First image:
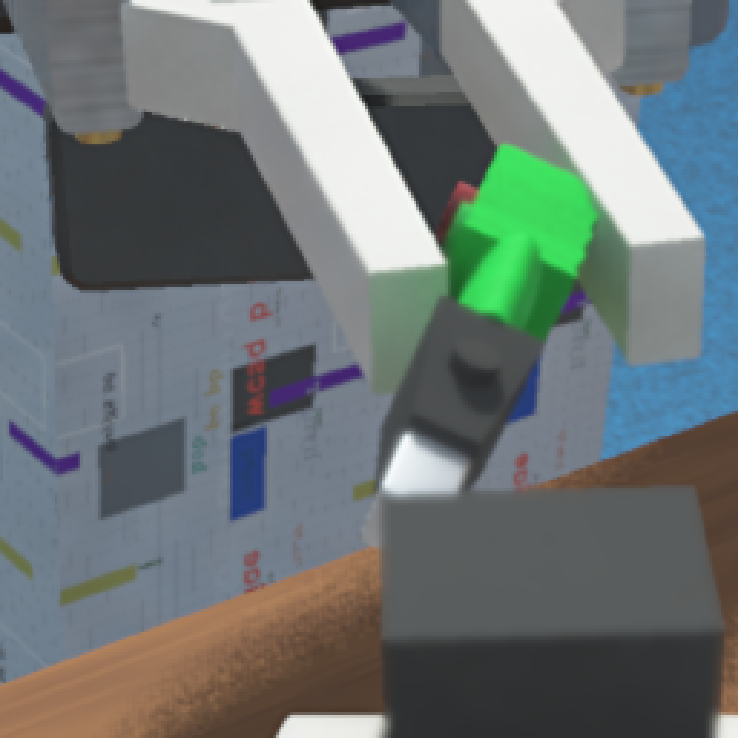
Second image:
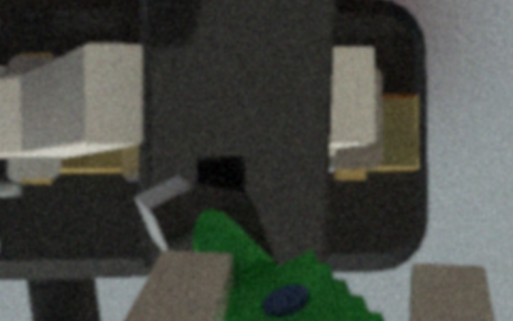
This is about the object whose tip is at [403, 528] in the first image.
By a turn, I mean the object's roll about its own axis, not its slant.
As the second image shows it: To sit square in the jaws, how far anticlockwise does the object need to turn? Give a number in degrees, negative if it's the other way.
-22
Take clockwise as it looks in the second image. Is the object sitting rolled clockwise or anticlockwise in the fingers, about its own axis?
anticlockwise
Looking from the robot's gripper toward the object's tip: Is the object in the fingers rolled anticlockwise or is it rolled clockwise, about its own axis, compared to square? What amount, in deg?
anticlockwise, 22 degrees
